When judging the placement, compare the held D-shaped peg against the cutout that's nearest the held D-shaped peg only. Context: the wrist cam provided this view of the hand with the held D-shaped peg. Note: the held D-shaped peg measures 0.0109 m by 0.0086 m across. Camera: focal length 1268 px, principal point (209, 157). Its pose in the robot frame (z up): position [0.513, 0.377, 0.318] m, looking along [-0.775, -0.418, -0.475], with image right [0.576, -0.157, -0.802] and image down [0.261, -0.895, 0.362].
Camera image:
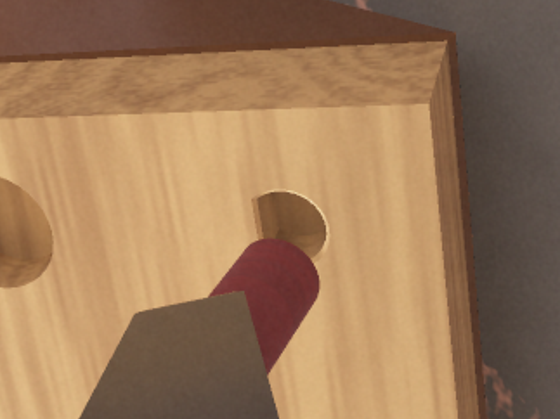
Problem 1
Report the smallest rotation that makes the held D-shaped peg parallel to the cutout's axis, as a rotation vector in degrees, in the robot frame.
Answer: [2, 7, -2]
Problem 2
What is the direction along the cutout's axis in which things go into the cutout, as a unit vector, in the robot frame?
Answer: [-0.62, 0.00, -0.78]
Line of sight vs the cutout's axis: 33°
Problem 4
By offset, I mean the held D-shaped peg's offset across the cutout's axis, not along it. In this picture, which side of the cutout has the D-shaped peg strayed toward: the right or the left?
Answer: It has strayed toward the right.
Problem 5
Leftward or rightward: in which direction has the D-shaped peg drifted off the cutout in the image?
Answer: Rightward
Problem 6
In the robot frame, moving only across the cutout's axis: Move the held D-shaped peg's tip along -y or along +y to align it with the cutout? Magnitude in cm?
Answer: +y, 0.04 cm
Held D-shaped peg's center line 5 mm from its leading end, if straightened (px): (268, 299)
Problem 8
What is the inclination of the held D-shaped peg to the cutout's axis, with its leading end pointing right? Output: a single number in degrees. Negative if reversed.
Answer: 7
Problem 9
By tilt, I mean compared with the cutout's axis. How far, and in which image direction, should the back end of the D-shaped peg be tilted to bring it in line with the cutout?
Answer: 7° to the right
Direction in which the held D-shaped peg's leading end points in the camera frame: [0.39, -0.40, 0.83]
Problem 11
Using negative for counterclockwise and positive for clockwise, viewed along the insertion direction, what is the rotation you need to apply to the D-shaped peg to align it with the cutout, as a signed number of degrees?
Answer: +4°
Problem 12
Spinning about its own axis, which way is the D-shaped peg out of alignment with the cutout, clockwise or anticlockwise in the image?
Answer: It's out anticlockwise.
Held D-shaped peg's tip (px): (278, 277)
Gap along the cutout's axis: 1.11 cm
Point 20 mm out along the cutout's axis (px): (247, 313)
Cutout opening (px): (284, 230)
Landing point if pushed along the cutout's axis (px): (296, 233)
